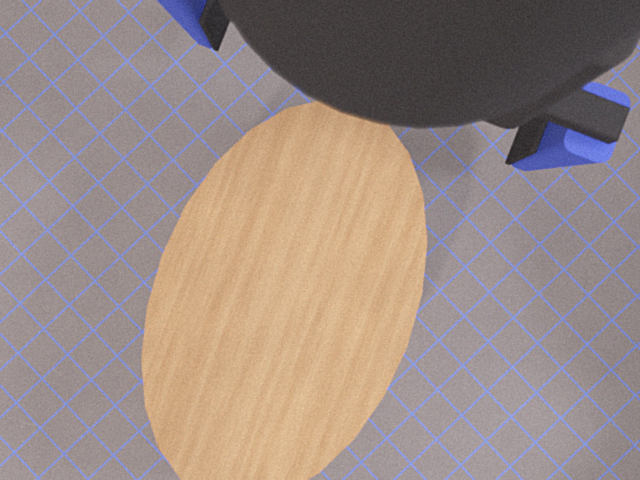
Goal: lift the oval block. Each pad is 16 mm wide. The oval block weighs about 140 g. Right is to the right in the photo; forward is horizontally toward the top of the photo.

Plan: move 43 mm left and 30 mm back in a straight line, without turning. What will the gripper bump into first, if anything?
The oval block
